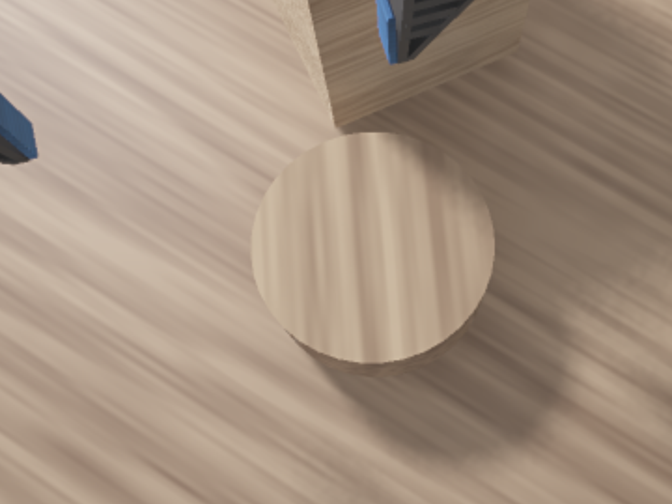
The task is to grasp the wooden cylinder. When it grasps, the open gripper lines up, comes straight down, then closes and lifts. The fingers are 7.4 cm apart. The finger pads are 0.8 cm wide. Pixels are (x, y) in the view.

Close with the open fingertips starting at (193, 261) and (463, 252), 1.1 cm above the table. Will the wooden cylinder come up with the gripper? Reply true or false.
false
